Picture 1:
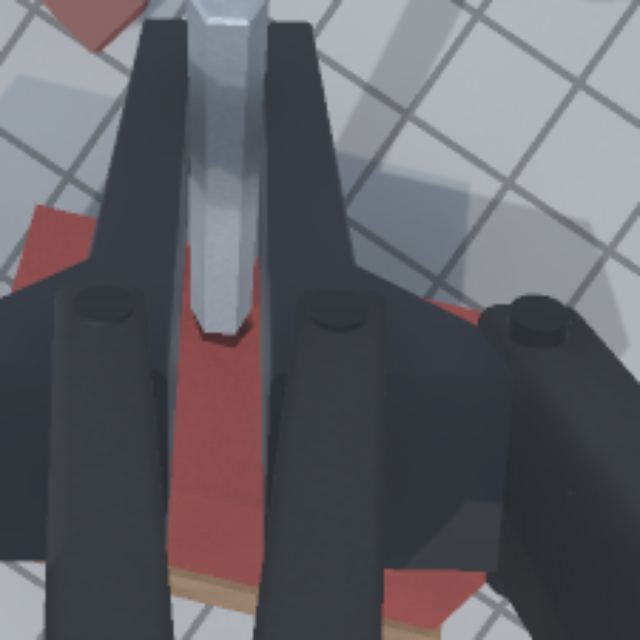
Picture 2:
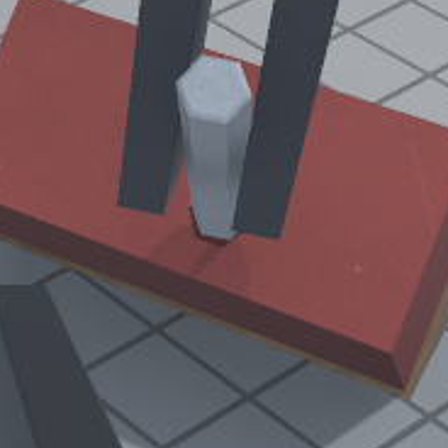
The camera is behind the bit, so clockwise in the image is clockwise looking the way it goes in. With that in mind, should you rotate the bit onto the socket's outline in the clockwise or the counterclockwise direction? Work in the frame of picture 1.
Rotate it in the clockwise direction.
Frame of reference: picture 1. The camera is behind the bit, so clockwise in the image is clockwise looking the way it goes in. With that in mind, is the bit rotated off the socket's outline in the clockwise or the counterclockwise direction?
It's rotated off in the counterclockwise direction.
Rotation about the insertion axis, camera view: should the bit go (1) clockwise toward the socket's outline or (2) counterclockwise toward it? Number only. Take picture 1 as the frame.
1
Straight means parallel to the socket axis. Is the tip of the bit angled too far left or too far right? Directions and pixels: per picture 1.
Too far right
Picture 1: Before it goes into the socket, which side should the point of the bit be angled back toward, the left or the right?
It should be angled back toward the left.
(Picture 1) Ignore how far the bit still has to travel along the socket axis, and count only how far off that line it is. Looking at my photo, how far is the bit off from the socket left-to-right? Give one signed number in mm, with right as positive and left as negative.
-1 mm
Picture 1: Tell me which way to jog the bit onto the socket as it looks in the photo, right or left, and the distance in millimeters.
Right, 1 millimeter
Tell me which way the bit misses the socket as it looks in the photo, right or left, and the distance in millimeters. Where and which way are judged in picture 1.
Left, 1 millimeter
